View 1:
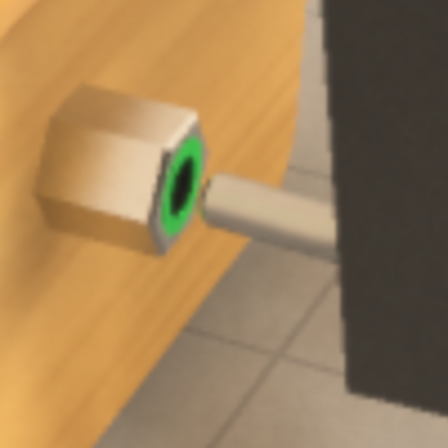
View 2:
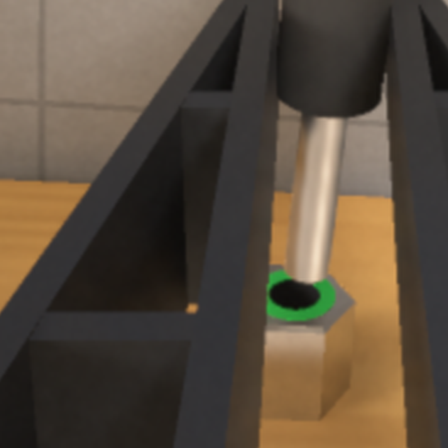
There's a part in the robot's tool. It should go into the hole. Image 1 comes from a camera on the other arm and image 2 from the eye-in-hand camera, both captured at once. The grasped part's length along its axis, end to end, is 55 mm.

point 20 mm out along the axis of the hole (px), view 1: [440, 253]
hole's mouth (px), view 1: [182, 186]
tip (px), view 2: [306, 274]
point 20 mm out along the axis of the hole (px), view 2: [304, 92]
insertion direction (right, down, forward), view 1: [-0.90, -0.31, 0.31]
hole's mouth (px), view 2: [294, 294]
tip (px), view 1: [207, 196]
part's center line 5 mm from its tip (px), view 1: [269, 214]
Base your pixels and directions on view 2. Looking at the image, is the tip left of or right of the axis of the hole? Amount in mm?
1 mm right
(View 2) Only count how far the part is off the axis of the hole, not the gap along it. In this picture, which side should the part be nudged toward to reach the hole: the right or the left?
It should be nudged toward the left.
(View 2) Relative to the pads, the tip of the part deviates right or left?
left
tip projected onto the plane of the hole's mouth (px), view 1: [177, 188]
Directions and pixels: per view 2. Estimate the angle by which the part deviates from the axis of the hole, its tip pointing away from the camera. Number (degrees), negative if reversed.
0
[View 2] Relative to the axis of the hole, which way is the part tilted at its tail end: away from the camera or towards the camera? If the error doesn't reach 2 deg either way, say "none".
none
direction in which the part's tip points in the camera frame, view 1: [-0.87, -0.35, 0.34]
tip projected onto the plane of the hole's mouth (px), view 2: [304, 297]
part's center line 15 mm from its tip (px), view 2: [323, 122]
